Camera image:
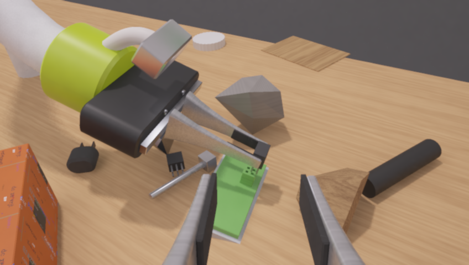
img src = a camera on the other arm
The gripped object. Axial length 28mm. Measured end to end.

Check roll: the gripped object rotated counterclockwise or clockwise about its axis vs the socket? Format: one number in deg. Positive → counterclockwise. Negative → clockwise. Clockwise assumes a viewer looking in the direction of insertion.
0

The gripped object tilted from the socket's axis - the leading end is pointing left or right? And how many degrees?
0°

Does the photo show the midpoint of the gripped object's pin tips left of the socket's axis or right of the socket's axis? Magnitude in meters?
right, 0.004 m

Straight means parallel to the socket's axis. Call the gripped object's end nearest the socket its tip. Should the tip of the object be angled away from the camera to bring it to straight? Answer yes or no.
no

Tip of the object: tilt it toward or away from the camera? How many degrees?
Toward, 4°

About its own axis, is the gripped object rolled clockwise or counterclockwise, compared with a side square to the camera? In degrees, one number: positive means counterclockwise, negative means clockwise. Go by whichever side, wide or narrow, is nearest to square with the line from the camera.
-3

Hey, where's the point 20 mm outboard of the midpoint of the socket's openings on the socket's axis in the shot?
(256, 153)

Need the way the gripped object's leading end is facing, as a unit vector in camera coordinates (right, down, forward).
[-0.18, 0.69, 0.70]

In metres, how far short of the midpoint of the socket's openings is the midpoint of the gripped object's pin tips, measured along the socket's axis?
0.002 m

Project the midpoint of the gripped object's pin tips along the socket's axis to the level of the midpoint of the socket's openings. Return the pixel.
(255, 170)
